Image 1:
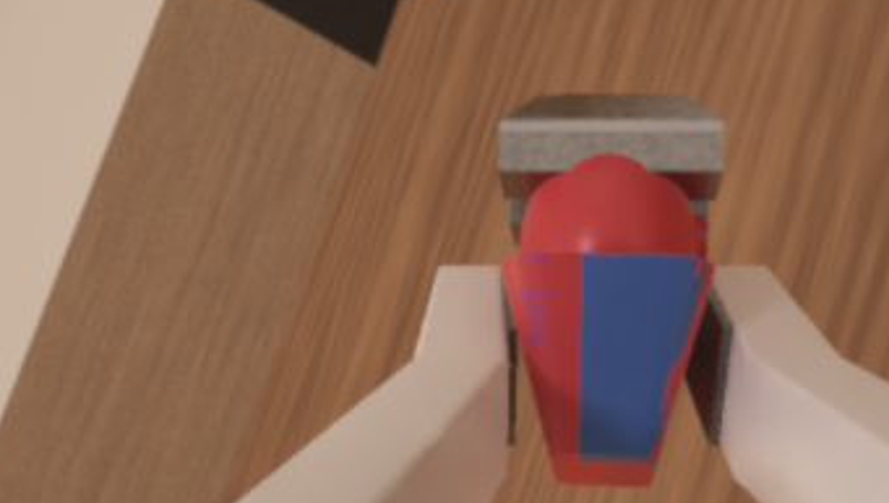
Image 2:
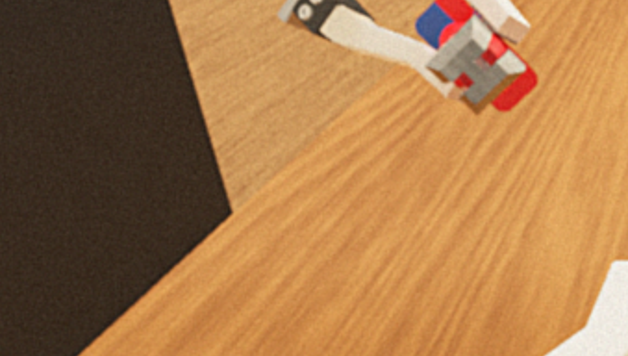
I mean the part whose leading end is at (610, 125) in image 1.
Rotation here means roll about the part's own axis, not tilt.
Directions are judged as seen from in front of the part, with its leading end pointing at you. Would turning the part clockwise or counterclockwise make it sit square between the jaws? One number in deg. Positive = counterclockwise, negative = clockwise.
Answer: 7
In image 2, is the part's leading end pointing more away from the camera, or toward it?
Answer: toward
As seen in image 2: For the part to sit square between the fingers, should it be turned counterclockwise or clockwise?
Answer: counterclockwise
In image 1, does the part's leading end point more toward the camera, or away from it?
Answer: away
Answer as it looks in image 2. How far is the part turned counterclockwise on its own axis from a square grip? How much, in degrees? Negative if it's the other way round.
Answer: -7
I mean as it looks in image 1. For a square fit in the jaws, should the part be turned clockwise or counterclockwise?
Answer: clockwise
